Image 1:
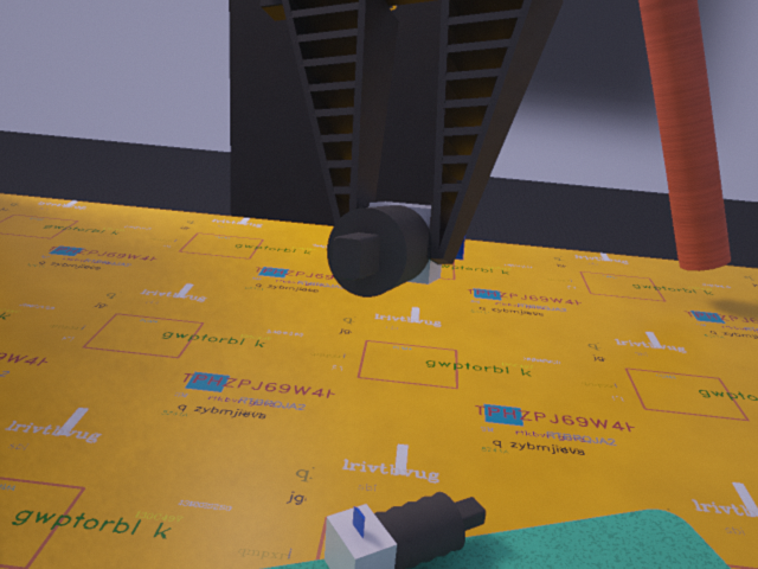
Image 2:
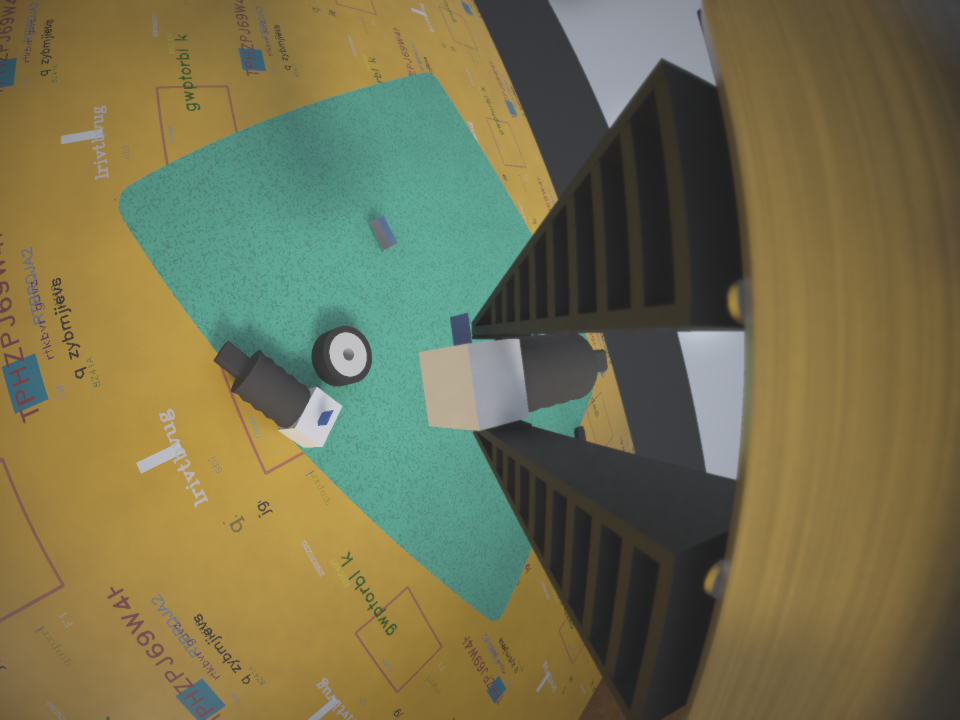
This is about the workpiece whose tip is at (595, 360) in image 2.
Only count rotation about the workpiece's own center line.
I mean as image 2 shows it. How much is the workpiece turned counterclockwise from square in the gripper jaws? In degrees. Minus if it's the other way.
6
